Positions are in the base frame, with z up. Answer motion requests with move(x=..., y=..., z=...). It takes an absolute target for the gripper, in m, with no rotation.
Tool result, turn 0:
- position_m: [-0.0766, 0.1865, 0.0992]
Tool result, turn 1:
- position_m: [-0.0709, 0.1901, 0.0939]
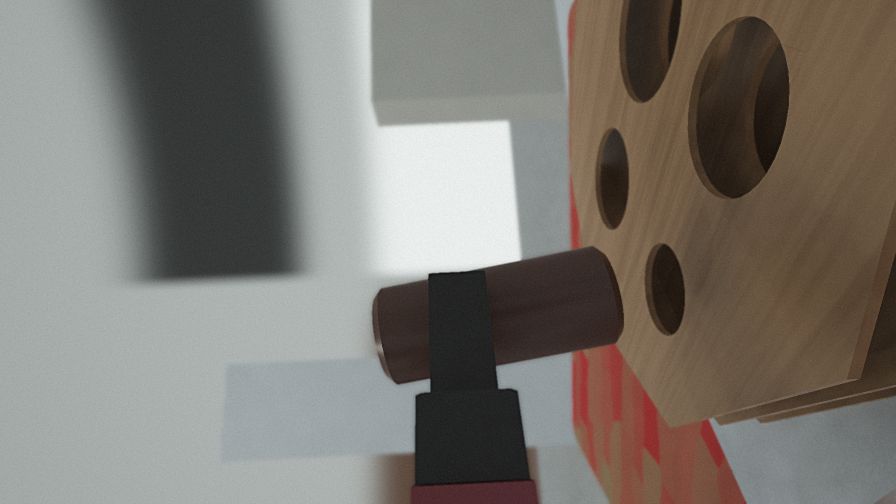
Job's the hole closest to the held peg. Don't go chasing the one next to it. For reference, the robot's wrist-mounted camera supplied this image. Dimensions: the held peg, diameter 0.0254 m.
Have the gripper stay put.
move(x=-0.0709, y=0.1901, z=0.0939)

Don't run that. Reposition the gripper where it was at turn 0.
move(x=-0.0766, y=0.1865, z=0.0992)

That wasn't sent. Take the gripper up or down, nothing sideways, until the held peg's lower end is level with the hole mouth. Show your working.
Now at [-0.0709, 0.1901, 0.0939]
Move by [0.0000, 0.0000, -0.0217]
x: -0.0709 + 0.0000 = -0.0709
y: 0.1901 + 0.0000 = 0.1901
z: 0.0939 - 0.0217 = 0.0722
Final answer: move(x=-0.0709, y=0.1901, z=0.0722)
